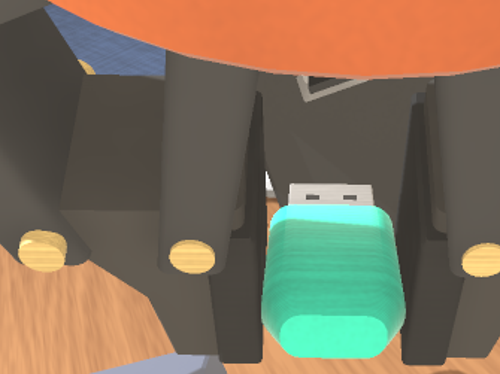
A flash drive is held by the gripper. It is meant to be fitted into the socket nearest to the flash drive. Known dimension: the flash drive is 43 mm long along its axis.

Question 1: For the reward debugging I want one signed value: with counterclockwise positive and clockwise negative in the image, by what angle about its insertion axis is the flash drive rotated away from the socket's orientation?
-20°
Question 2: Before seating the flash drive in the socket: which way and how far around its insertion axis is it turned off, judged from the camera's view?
clockwise 20°
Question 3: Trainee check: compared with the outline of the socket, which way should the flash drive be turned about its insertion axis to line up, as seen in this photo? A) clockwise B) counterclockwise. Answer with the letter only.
B
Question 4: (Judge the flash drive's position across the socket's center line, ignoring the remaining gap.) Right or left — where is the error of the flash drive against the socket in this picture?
Left
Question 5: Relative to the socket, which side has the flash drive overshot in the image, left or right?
Left
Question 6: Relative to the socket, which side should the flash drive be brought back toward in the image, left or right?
Right
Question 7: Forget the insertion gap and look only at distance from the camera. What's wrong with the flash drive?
Too far from the camera.
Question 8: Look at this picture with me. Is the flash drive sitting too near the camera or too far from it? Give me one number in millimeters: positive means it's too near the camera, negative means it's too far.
-6 mm
